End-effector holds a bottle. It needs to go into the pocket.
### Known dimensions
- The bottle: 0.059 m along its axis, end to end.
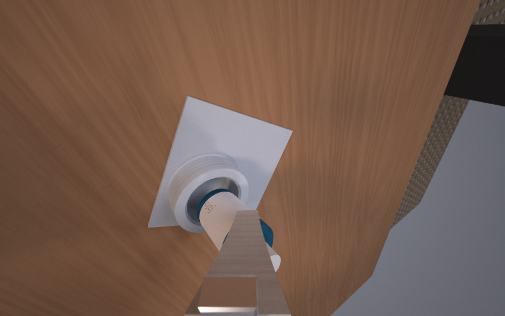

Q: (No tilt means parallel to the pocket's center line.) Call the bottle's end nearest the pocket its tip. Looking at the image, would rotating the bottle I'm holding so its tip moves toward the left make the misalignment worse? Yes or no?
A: Yes

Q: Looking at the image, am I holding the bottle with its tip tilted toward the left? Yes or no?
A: Yes

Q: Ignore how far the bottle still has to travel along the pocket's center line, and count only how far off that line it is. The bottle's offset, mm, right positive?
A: -1.1 mm

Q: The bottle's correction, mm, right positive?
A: 1.1 mm

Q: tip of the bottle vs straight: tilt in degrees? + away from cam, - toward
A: +6°
